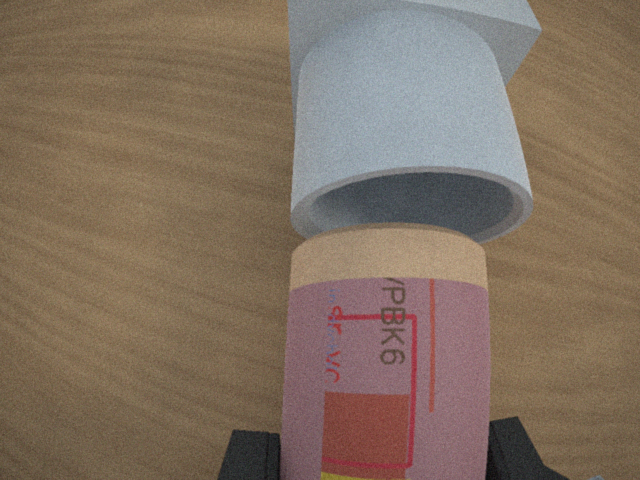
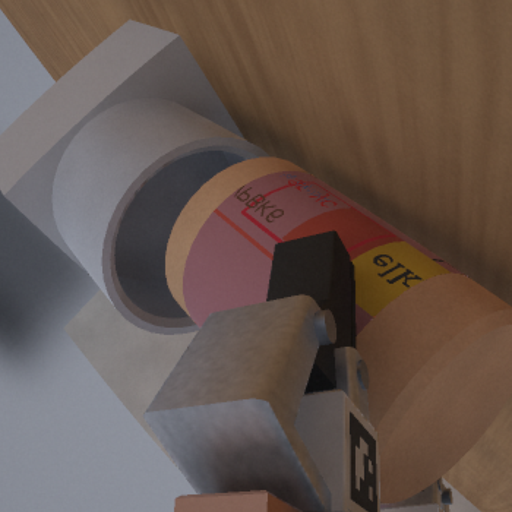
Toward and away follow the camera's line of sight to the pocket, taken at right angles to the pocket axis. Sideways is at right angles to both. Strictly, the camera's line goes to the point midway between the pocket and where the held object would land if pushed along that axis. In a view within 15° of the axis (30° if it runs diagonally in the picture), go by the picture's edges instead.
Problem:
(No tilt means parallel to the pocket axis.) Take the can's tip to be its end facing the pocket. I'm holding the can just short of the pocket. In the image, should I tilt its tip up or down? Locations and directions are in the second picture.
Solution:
Down
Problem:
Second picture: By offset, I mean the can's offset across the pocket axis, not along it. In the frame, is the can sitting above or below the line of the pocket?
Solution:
Above
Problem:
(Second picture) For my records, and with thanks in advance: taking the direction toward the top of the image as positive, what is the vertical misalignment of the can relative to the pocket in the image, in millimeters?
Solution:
+7.1 mm
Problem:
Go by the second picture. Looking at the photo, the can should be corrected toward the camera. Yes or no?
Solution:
Yes
